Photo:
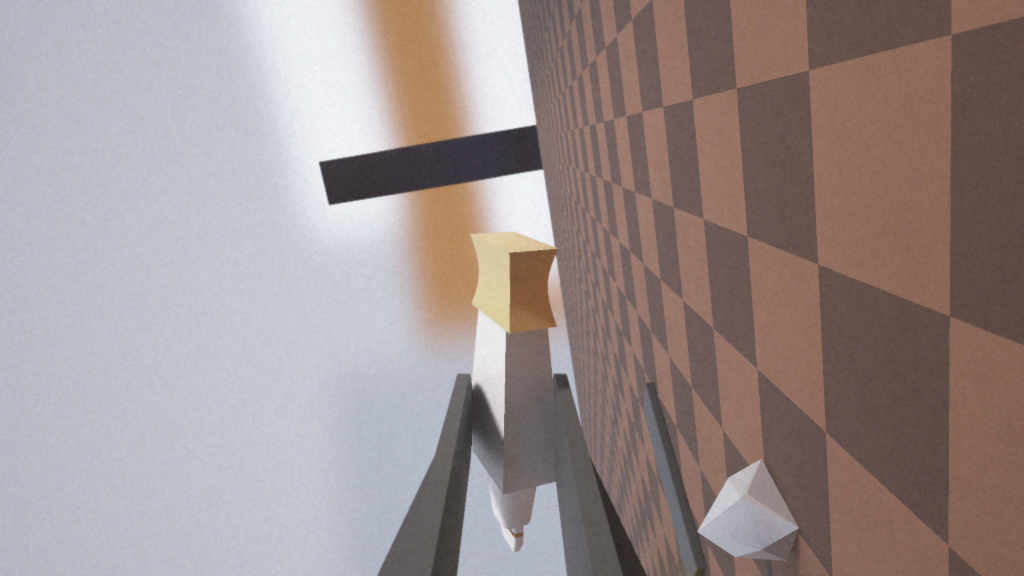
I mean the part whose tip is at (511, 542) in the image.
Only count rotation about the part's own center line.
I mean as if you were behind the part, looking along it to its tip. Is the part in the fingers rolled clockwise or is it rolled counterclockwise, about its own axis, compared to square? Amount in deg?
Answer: Counterclockwise, 23 degrees

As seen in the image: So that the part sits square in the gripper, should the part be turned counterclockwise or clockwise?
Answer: Clockwise

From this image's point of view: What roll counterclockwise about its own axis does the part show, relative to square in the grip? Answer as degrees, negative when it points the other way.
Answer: 23

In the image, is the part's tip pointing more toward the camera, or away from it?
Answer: Away

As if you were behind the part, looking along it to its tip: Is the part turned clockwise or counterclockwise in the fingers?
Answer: Counterclockwise
